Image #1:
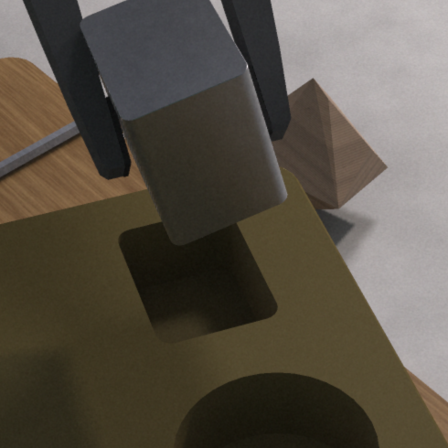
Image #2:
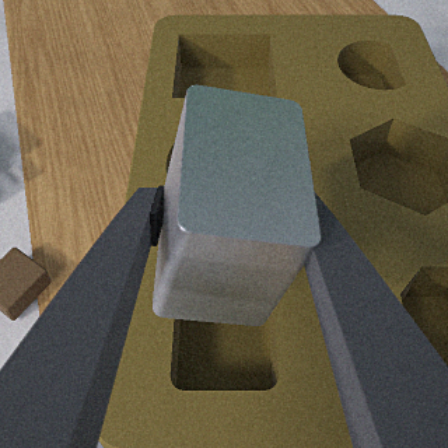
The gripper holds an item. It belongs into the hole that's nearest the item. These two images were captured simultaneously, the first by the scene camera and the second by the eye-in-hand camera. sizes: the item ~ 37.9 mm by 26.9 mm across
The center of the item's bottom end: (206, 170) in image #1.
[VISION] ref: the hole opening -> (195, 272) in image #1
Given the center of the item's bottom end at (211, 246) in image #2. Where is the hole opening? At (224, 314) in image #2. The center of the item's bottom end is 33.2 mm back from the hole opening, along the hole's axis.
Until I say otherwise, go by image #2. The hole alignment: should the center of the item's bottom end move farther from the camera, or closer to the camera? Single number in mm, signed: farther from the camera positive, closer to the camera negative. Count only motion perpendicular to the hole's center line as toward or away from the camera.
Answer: -3.2
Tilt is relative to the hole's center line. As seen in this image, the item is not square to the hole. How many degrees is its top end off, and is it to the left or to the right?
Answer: 13 degrees, to the right
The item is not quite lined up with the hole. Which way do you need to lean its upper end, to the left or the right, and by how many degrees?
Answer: To the left, 13°
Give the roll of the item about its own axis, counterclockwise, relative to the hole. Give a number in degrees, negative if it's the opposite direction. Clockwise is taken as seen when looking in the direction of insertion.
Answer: 0
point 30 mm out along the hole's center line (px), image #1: (189, 176)
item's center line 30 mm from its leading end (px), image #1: (169, 68)
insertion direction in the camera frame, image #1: [0.02, 0.73, 0.69]
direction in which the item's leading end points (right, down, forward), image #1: [0.22, 0.66, 0.71]
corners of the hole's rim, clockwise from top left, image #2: (178, 252), (270, 252), (279, 390), (169, 390)
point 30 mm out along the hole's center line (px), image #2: (224, 264)
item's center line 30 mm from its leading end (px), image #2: (240, 175)
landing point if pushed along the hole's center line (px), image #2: (213, 304)
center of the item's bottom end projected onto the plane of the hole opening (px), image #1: (212, 277)
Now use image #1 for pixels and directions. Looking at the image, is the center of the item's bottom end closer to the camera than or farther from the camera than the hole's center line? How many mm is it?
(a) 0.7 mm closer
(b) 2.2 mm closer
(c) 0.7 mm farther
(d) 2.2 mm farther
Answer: b
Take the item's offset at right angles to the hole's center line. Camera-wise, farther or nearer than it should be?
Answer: Nearer
